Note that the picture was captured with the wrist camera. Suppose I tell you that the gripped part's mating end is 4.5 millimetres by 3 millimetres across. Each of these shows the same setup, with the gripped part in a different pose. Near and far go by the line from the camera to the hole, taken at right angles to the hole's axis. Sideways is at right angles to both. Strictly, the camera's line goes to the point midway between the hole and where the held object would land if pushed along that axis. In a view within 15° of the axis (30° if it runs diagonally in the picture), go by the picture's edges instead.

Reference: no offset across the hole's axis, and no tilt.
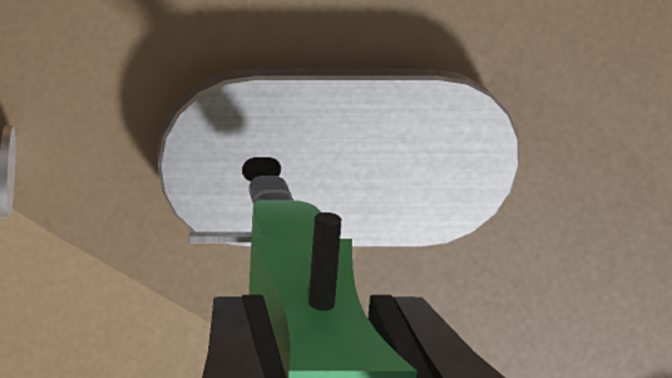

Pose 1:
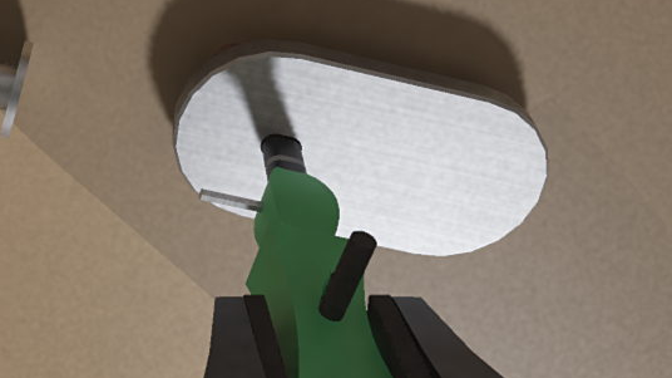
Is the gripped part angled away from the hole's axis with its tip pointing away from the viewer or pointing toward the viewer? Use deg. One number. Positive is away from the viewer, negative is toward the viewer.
0
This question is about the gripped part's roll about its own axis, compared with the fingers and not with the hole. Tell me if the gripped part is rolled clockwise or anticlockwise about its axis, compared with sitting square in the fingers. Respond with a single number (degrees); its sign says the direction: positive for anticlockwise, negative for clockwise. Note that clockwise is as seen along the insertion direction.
-13
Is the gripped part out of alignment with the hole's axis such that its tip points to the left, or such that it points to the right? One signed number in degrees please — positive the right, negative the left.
0
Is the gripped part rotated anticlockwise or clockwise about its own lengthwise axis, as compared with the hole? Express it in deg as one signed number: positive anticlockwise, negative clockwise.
0
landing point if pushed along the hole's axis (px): (281, 147)
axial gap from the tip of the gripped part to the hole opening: 0.2 mm

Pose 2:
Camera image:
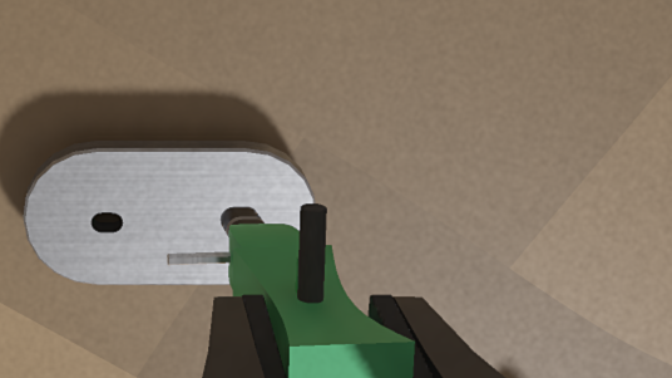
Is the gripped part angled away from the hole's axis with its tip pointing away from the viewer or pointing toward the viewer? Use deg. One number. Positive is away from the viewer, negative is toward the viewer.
7
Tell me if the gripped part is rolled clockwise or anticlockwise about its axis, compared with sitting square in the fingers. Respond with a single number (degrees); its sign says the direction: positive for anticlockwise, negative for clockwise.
0
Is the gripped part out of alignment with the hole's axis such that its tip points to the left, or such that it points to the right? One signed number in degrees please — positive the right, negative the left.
-5
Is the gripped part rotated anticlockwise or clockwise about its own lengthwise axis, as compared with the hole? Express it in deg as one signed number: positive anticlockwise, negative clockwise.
0
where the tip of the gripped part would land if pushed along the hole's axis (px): (214, 129)
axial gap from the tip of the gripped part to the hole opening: 28.2 mm

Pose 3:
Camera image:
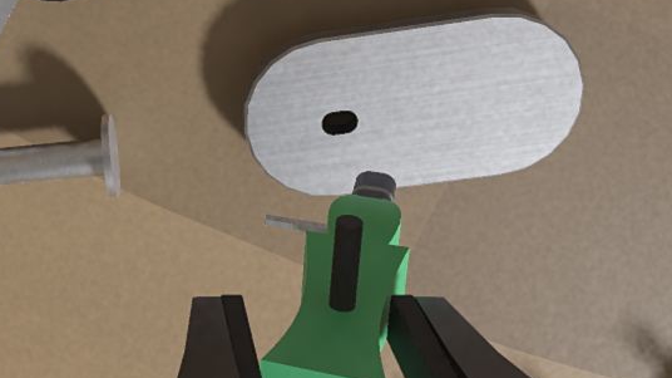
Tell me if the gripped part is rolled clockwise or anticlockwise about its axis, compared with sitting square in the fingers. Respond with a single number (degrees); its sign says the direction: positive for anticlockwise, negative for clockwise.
0
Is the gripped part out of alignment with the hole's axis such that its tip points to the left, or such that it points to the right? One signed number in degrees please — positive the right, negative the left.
16
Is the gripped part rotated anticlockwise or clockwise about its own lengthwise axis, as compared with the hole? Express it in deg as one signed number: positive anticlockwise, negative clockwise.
-10
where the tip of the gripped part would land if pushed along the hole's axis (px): (348, 123)
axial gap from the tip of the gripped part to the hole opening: 18.6 mm
